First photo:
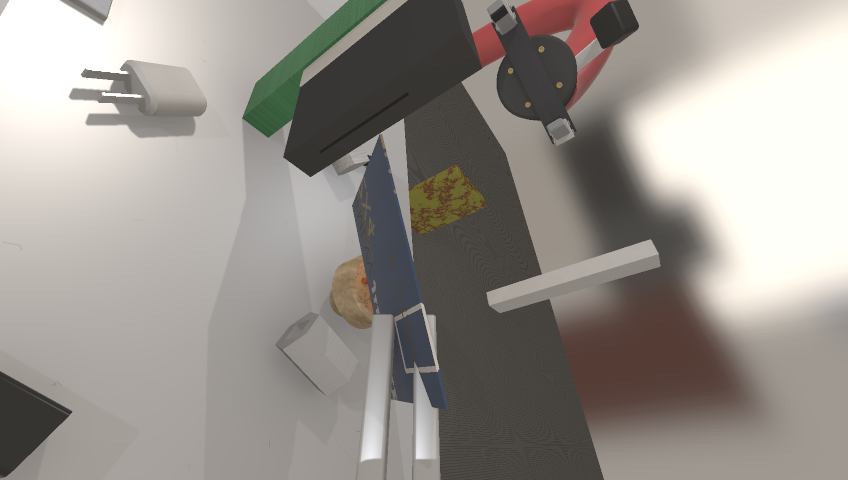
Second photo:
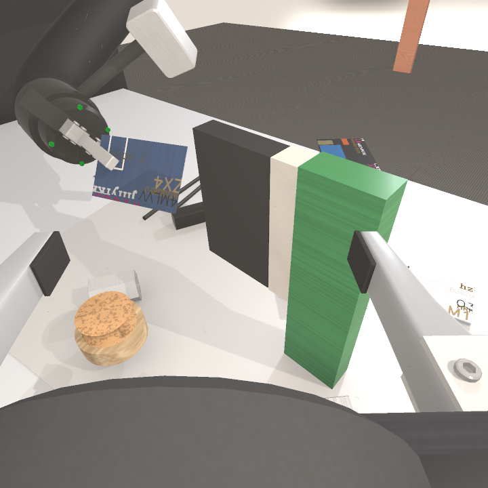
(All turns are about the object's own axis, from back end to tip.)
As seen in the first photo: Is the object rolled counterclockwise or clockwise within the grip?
clockwise
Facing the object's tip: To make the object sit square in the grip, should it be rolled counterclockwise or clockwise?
clockwise
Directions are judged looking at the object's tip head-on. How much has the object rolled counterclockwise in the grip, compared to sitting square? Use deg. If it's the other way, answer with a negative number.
+20
